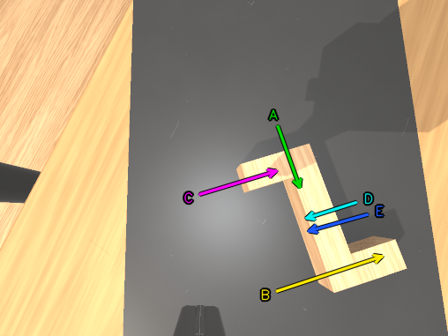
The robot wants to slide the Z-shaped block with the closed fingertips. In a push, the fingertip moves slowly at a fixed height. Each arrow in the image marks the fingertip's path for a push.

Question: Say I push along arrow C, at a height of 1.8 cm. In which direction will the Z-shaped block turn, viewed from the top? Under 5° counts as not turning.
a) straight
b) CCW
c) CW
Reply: c
